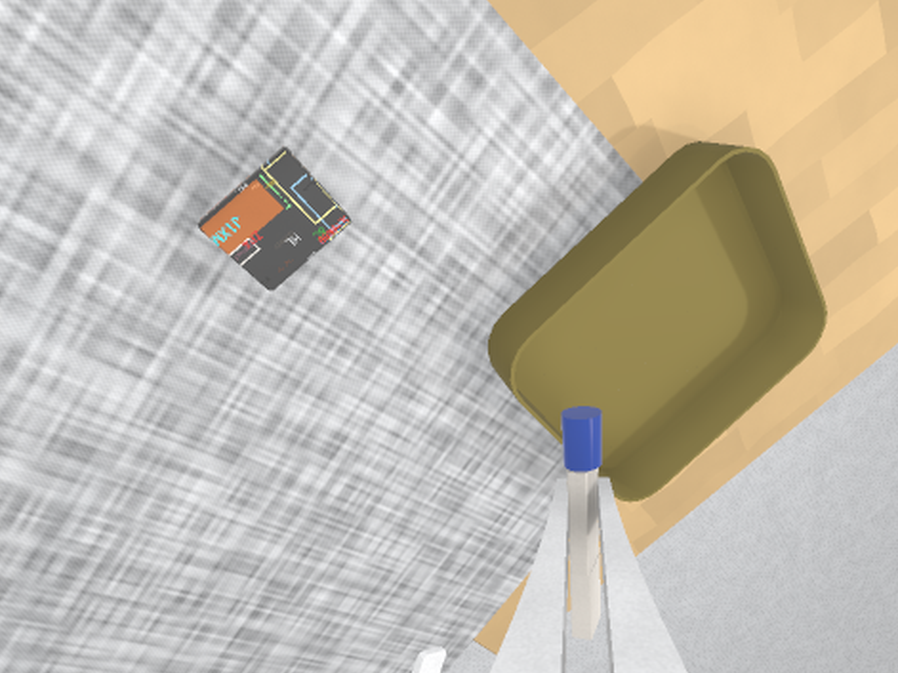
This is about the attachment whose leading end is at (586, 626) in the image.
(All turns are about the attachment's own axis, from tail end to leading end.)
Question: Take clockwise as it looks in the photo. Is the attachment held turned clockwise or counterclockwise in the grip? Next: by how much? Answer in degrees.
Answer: 14.7° clockwise
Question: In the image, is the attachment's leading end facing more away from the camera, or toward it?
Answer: Away
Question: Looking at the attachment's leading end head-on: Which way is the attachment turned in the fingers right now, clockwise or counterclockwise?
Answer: Counterclockwise
